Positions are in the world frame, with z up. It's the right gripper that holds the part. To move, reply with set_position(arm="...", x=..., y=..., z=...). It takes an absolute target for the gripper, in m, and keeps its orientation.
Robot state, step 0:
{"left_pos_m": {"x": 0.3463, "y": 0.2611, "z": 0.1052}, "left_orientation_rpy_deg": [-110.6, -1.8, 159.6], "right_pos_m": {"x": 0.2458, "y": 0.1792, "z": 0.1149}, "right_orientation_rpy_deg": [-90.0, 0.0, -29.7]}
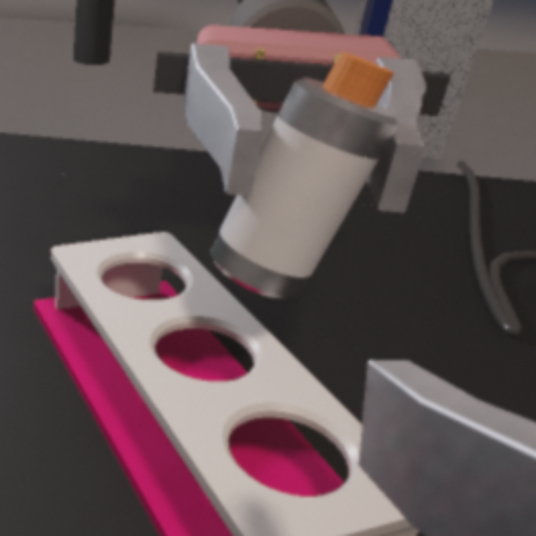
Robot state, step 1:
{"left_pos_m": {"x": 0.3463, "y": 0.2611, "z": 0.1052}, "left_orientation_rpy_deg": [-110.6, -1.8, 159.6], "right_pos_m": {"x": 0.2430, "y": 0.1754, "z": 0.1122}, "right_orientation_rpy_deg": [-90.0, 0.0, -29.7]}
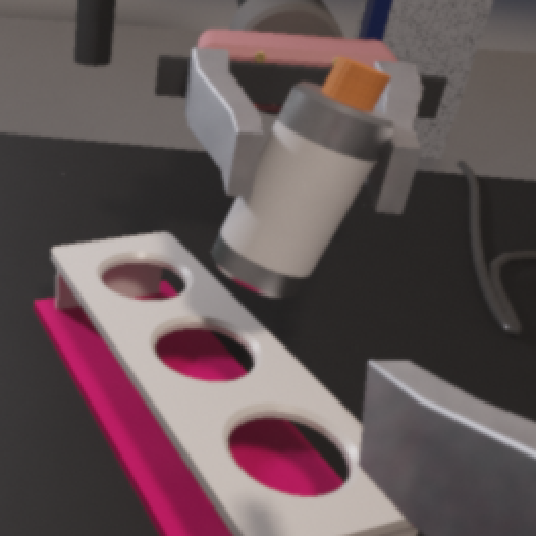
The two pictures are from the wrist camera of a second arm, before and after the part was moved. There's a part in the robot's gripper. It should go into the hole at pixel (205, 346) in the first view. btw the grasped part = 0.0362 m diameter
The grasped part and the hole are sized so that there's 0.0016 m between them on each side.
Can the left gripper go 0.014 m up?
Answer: set_position(arm="left", x=0.3463, y=0.2611, z=0.1192)
